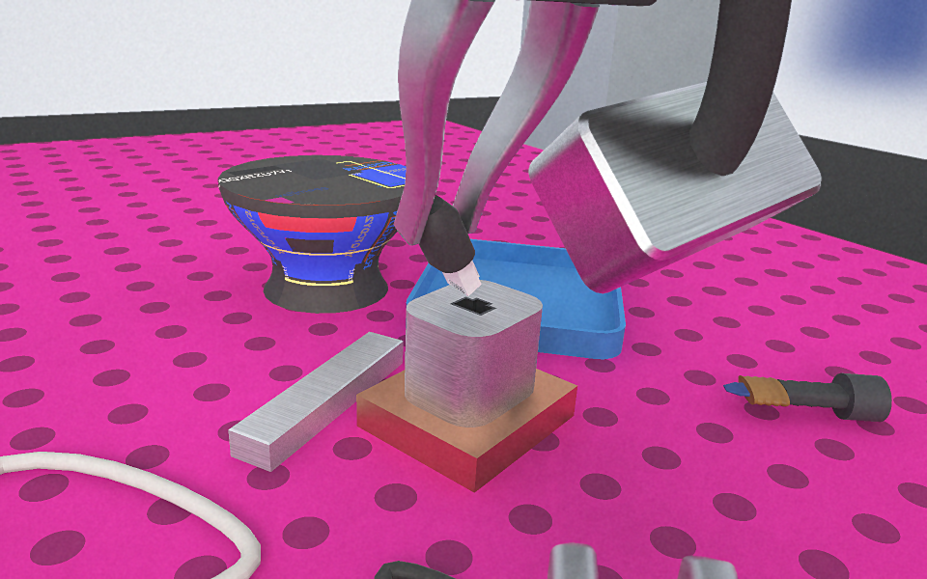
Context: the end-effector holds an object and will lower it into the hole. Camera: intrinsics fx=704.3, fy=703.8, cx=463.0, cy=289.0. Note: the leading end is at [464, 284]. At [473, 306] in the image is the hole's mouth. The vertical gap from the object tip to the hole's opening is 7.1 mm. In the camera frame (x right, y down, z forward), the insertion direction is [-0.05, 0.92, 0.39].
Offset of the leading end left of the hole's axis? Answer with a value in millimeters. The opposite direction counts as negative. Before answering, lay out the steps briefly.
Leading end at [464, 284], hole at [473, 306]
Gap along the axis ≈ 7.1 mm
Pushed straight in, it lands at [463, 302]
Its miss has a component of 9.6 px left
Scale that way ≈ 2.77 px/mm
Offset = 9.6 / 2.77 = 3.5 mm
=> 3.5
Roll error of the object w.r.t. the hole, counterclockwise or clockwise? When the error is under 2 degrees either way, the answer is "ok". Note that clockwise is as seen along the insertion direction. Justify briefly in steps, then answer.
Across its leading end, its midline runs from [456, 292] to [473, 276]
Matched to the hole, that would run from [457, 293] to [471, 275]
So it's rolled about 12° clockwise
=> Clockwise
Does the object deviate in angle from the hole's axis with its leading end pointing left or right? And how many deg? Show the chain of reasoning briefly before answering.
Leading end at [464, 284]
30 mm back along its center line: [436, 225]
If it were straight, that would be at [469, 203]
The difference has a component of 30.5 px left
At about 2.98 px/mm, that's 30.5 / 2.98 = 10.2 mm
Its tail end leans asin(10.2 / 30) = 20° that way, so its leading end points right
=> Right, 20 degrees
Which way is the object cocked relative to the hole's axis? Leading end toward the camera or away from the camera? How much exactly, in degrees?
Away, 26 degrees
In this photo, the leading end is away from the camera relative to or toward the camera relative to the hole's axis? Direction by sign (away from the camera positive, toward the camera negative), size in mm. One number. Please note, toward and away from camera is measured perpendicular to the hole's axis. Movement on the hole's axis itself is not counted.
2.8
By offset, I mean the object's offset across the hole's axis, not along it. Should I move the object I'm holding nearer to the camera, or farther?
I should move it nearer.
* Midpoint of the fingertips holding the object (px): [433, 232]
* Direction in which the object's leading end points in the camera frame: [0.31, 0.64, 0.70]
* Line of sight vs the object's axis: 46 degrees
